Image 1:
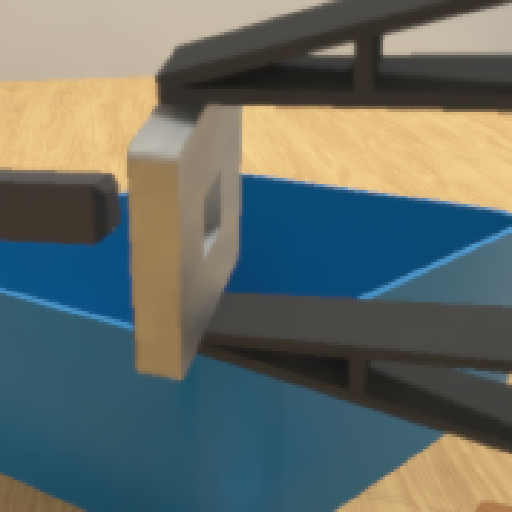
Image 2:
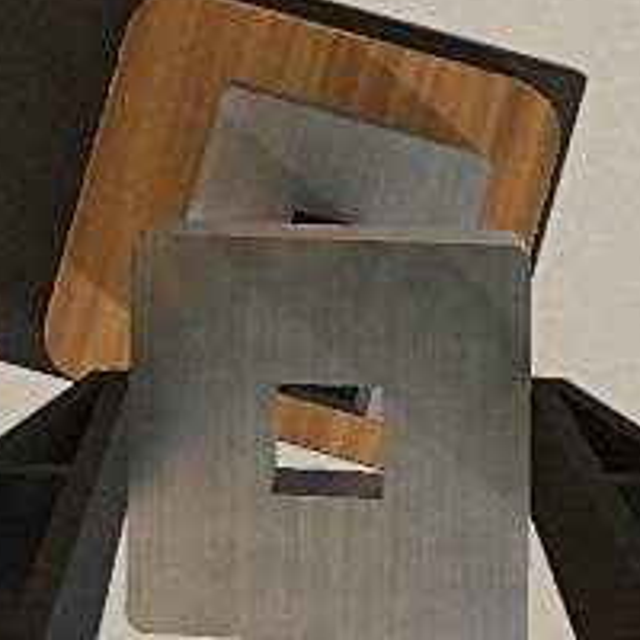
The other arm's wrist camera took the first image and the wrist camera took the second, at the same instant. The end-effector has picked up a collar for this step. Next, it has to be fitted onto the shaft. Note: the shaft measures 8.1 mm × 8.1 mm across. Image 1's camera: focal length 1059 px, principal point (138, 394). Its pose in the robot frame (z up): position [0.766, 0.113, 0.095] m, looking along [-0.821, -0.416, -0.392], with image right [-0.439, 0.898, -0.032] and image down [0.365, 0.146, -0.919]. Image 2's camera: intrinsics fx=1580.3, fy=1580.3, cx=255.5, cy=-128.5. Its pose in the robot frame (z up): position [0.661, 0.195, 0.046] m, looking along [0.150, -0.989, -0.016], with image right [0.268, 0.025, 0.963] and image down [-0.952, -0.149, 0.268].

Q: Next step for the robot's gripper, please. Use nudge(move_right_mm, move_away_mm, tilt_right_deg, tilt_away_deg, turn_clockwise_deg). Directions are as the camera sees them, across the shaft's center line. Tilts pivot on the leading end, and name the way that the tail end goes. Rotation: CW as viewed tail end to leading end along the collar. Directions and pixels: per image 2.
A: nudge(0.8, -2.0, 4, 1, 15)
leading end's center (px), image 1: (167, 207)
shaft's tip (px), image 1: (113, 208)
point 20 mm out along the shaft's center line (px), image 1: (261, 215)
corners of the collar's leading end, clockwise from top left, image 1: (199, 42), (198, 251), (135, 377), (124, 147)
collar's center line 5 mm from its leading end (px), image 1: (203, 211)
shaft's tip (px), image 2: (334, 367)
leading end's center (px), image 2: (330, 416)
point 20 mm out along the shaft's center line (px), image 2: (343, 446)
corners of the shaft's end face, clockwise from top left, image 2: (314, 331), (370, 347), (354, 403), (298, 387)
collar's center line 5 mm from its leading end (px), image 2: (327, 435)
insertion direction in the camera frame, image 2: [0.01, 0.01, 1.00]
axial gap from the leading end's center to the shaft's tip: 6.9 mm
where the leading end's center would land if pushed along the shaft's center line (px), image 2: (327, 390)
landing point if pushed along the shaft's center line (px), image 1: (118, 205)
